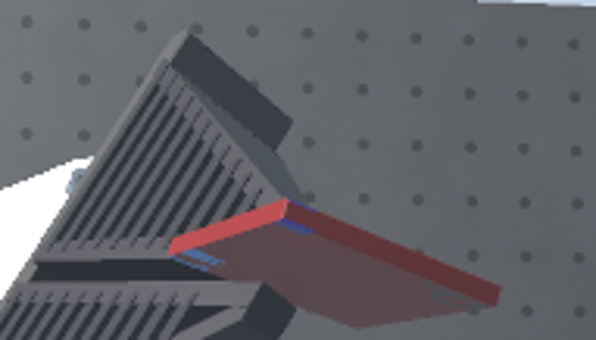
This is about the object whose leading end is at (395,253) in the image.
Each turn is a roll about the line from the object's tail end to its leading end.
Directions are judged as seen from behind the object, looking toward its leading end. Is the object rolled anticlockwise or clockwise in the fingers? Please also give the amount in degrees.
Clockwise, 16°
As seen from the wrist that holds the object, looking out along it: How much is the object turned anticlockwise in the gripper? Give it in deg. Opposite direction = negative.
-16
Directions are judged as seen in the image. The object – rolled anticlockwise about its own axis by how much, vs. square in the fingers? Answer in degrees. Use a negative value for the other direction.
+16
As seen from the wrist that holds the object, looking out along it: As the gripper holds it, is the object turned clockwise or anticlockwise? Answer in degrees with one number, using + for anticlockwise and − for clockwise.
-16
